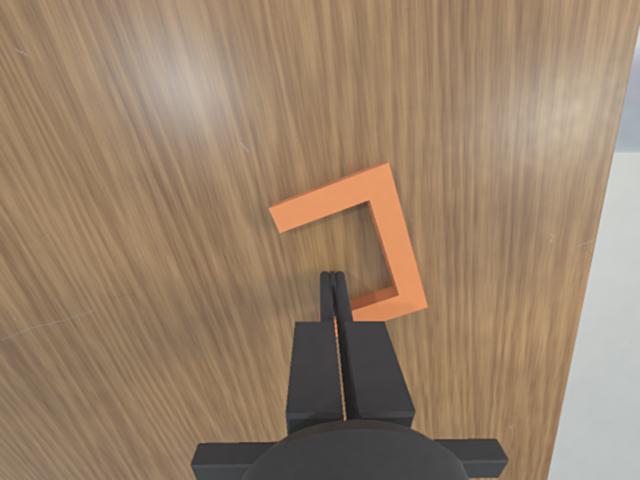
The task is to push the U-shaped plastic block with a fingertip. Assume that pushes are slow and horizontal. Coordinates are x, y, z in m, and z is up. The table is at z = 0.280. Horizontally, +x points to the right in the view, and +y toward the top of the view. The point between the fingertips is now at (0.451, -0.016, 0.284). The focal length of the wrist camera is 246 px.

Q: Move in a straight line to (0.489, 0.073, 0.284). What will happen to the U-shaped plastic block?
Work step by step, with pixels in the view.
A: The push goes from (331, 285) to (410, 130).
In the view, it goes mostly up.
The center of mass is at (366, 253).
The push's line passes left of the center of mass.
Pushing up, left of the center of mass, turns it clockwise.
Answer: It slides, and turns clockwise by about 25° (seen from above).
